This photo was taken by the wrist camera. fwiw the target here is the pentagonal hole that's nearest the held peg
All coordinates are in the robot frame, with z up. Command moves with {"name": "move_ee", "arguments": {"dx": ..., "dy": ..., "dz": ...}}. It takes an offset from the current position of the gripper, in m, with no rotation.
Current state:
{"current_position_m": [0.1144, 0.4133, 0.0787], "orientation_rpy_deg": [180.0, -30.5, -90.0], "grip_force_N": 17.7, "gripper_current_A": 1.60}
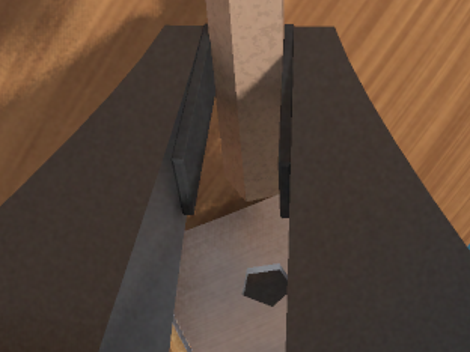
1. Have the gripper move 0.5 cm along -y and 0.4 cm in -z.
{"name": "move_ee", "arguments": {"dx": 0.0000, "dy": -0.0050, "dz": -0.0040}}
